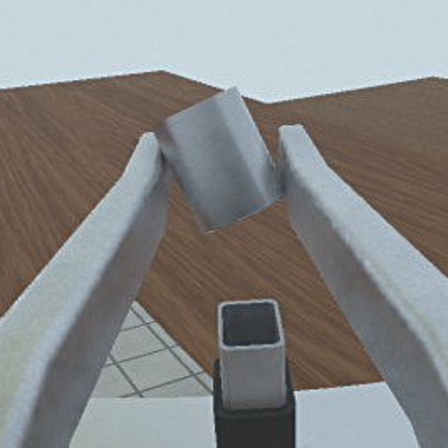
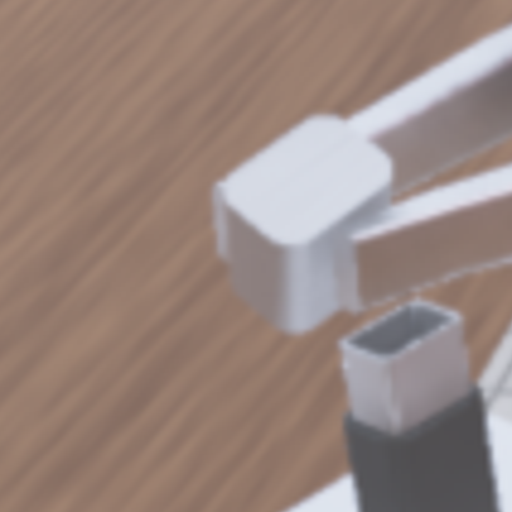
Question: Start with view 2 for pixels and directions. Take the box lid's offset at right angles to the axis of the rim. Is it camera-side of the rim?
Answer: Yes.

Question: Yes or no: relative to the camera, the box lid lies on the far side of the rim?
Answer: No

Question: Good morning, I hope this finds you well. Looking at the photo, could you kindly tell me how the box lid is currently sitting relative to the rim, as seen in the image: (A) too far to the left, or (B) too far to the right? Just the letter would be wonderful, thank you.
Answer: A

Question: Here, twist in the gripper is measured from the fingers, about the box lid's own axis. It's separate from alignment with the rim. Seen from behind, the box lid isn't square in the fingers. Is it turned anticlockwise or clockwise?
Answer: clockwise

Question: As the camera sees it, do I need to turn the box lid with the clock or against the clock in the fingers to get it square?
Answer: against

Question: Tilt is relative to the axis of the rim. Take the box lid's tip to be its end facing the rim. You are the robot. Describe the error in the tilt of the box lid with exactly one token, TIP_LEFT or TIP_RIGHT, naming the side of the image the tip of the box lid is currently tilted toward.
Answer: TIP_LEFT

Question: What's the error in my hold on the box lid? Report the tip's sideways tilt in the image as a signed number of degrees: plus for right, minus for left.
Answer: -5°

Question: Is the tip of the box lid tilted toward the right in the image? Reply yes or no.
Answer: no

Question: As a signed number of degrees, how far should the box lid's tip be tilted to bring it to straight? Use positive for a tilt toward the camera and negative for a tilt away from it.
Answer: +25°

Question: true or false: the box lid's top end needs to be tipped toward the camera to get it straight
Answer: false

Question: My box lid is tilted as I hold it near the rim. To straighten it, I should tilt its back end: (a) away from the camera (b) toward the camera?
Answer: a
